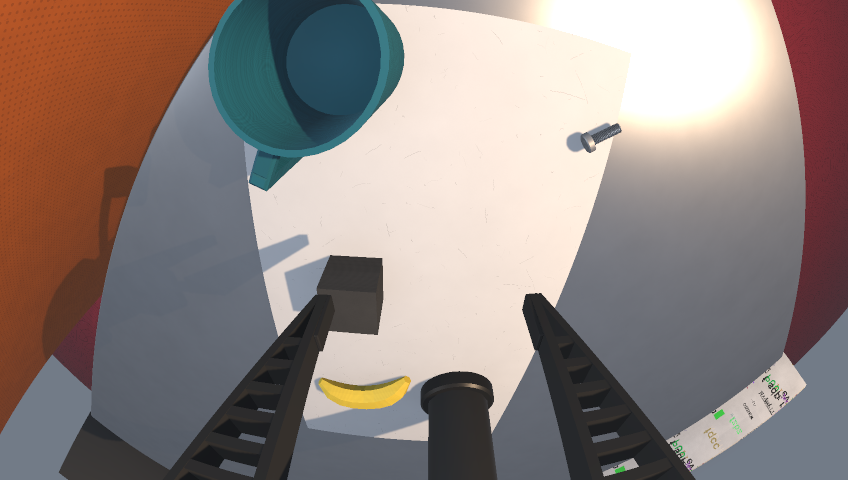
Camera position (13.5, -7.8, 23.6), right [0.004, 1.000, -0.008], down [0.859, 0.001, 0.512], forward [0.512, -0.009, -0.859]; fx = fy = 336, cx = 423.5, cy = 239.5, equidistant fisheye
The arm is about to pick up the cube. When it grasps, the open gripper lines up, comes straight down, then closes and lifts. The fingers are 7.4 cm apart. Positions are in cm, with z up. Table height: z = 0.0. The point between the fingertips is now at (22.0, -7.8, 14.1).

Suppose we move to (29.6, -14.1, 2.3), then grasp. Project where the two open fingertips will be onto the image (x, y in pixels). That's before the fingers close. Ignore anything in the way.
(307, 275) and (395, 276)

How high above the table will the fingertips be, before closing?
2.3 cm

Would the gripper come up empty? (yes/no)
no

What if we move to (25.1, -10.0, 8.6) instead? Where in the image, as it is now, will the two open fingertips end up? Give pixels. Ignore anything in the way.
(327, 279) and (455, 279)

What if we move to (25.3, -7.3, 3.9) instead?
(381, 240) and (488, 240)

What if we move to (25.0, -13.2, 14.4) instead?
(238, 347) and (388, 359)

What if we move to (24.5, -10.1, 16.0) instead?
(281, 376) and (463, 383)

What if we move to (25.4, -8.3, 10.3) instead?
(350, 304) and (488, 304)

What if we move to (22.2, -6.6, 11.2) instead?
(372, 264) and (532, 263)

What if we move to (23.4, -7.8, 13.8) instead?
(340, 323) and (516, 322)

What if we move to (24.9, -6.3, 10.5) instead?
(384, 300) and (525, 298)
